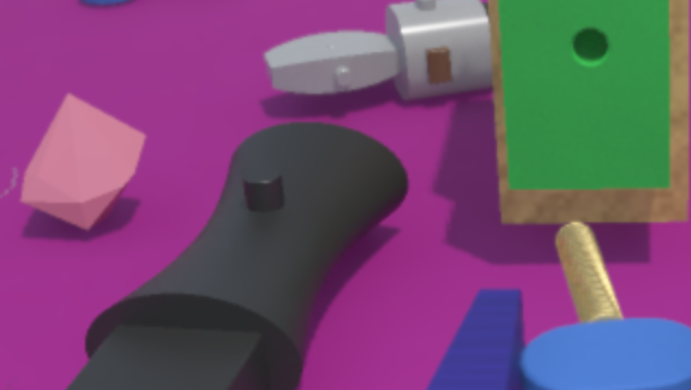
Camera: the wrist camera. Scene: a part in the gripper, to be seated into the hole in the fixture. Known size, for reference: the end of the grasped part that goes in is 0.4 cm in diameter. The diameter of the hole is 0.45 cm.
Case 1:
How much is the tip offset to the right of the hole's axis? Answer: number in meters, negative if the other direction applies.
-0.0002
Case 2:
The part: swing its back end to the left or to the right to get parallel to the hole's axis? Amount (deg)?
10.4° left
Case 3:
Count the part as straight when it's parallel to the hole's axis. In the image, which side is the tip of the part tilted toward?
Left
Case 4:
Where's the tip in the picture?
(574, 239)
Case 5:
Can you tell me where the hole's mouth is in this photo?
(590, 47)
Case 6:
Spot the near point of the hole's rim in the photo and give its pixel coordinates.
(591, 30)
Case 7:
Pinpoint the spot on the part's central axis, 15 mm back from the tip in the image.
(598, 311)
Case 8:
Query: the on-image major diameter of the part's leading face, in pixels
39
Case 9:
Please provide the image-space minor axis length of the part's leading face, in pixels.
35
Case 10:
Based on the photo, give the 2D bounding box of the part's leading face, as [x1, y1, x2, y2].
[555, 221, 594, 256]
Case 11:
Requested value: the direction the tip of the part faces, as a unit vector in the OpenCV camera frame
[-0.19, -0.48, 0.86]
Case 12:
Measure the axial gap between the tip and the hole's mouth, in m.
0.0539
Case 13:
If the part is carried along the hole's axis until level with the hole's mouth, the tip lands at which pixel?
(589, 47)
